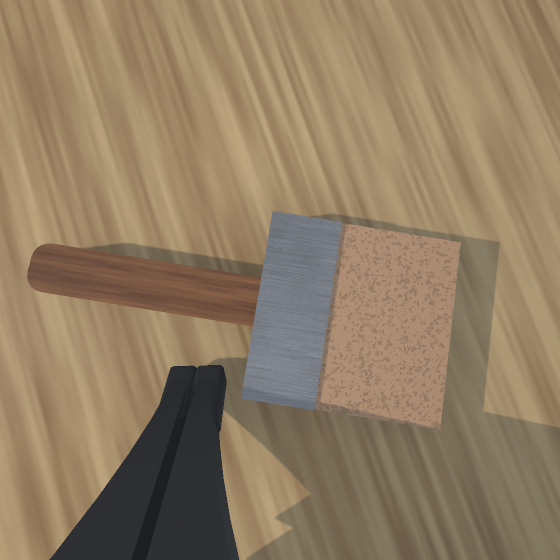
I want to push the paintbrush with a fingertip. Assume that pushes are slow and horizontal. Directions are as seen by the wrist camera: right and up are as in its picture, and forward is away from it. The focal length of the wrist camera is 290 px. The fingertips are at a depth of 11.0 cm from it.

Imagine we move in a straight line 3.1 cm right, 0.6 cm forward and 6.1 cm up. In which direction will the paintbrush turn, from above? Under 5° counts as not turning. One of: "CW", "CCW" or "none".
CW

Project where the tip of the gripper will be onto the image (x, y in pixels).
[280, 216]

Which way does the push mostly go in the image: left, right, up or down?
up
